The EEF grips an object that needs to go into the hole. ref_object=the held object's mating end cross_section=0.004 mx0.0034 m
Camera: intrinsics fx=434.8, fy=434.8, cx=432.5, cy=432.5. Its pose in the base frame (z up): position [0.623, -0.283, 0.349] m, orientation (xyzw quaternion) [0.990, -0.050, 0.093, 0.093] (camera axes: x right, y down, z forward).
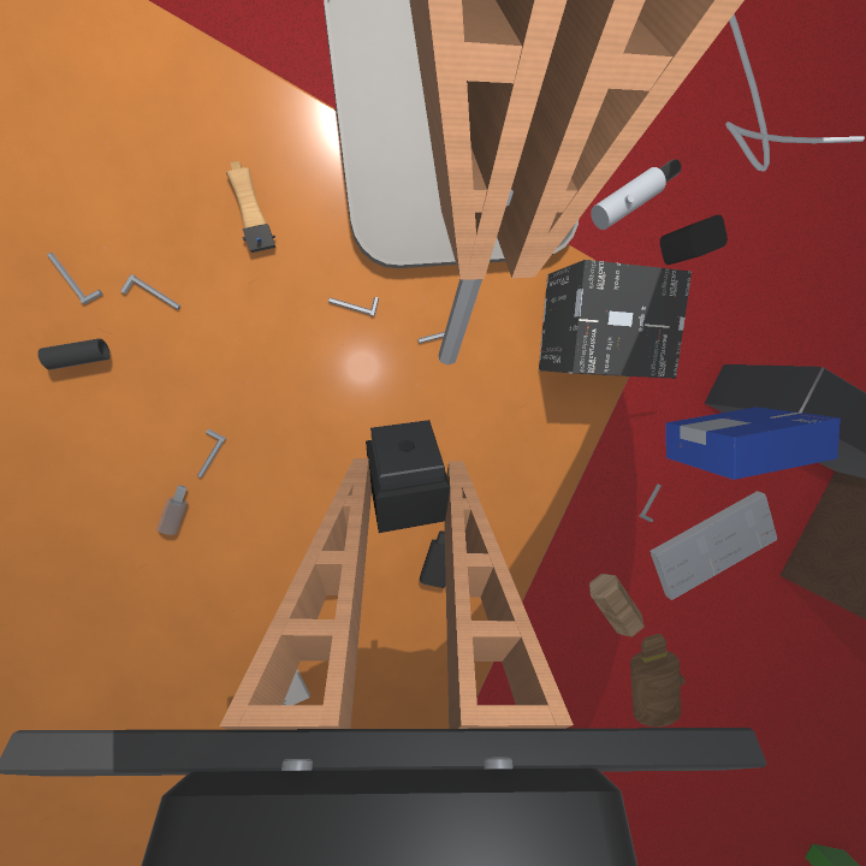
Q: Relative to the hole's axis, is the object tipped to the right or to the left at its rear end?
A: Right
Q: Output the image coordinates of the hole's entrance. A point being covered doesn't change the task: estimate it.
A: (406,445)
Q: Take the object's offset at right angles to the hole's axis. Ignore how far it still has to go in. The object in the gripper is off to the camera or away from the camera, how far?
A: Away from the camera, 1.8 mm.
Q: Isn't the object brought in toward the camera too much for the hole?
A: No
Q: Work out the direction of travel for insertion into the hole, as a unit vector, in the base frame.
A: [0.00, -0.80, -0.59]
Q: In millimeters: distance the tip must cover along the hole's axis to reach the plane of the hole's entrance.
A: 25.9 mm
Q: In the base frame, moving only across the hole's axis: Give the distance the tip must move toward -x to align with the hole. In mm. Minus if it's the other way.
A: +8.5
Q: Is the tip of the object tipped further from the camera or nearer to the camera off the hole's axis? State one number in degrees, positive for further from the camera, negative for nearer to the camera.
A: +2
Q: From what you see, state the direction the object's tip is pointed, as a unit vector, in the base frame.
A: [-0.15, -0.76, -0.64]
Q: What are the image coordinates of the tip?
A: (446,359)
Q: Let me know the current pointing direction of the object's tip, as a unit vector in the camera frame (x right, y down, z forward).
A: [-0.21, 0.65, 0.73]
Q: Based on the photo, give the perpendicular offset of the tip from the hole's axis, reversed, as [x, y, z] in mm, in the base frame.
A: [-8.5, 0.0, 0.0]
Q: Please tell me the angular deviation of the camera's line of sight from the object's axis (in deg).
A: 52°
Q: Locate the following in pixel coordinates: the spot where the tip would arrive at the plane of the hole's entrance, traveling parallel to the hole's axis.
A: (439,441)
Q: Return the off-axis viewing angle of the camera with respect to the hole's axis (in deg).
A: 41°
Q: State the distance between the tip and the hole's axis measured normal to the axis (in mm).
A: 8.5 mm
